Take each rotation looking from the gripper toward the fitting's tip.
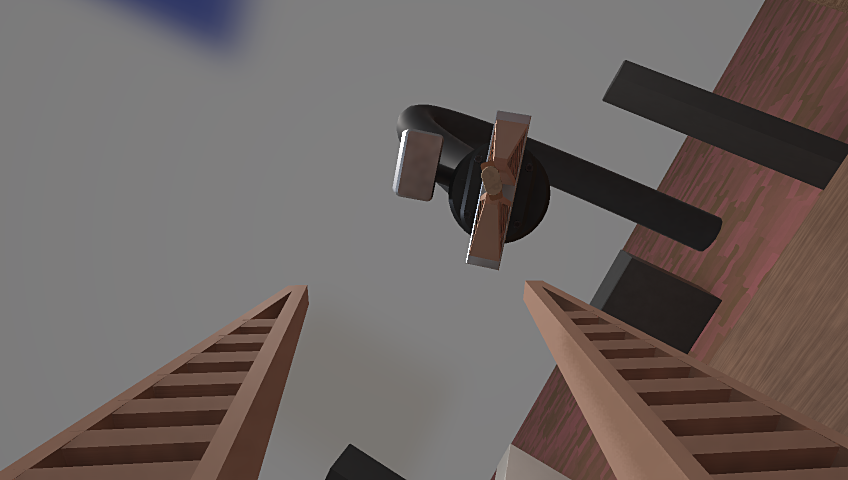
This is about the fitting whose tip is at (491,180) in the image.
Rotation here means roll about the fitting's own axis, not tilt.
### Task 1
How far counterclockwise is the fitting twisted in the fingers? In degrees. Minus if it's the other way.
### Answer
-27
